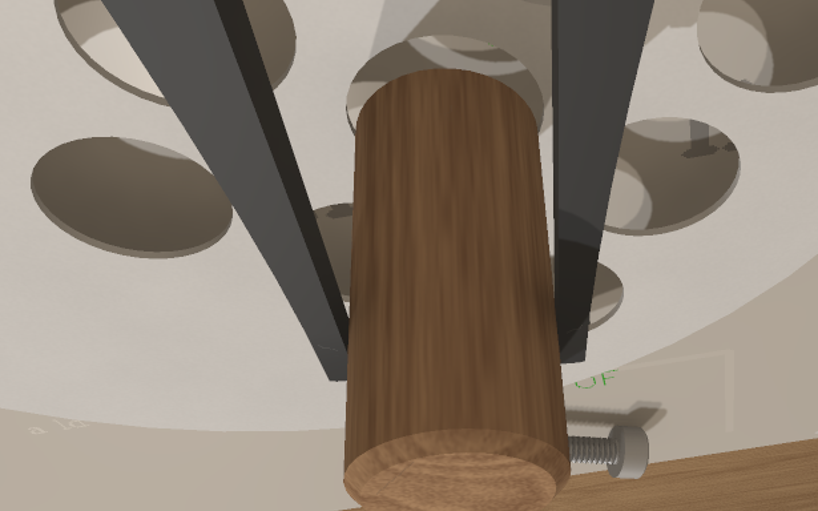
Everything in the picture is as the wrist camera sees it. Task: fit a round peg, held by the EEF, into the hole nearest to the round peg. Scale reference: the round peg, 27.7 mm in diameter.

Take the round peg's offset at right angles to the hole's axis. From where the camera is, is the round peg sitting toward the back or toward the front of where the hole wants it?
back
